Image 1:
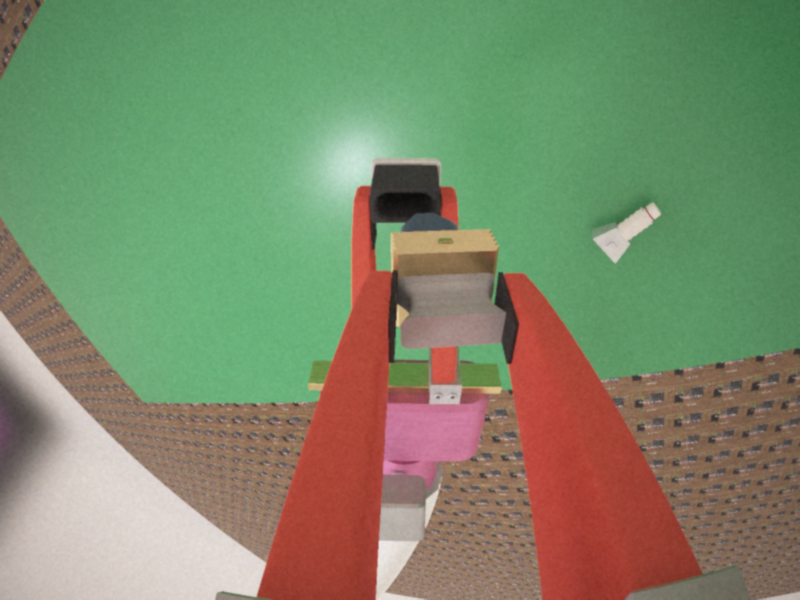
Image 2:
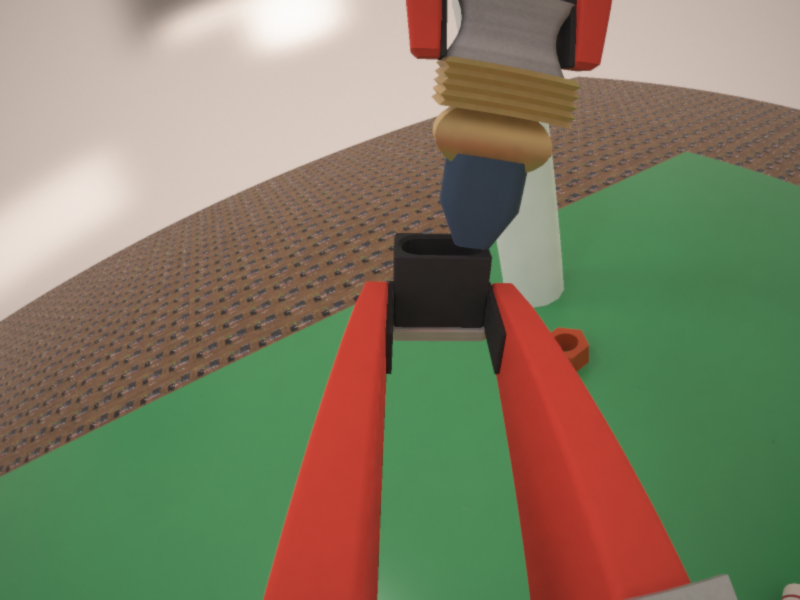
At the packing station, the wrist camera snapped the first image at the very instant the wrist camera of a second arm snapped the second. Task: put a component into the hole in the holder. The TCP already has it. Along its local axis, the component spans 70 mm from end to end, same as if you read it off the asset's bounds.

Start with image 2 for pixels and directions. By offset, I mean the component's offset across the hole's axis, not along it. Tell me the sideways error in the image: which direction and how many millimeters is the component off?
Right, 8.7 mm

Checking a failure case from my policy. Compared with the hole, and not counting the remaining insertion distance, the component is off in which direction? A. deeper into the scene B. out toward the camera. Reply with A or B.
B

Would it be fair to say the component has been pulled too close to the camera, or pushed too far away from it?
pulled

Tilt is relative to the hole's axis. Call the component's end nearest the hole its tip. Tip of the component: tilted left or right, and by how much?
Left by 6°

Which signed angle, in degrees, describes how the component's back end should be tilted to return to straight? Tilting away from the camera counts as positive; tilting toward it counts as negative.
-5°

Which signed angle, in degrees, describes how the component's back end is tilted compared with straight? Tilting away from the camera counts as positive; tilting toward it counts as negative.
+5°

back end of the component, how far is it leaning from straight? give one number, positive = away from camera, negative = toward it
+5°
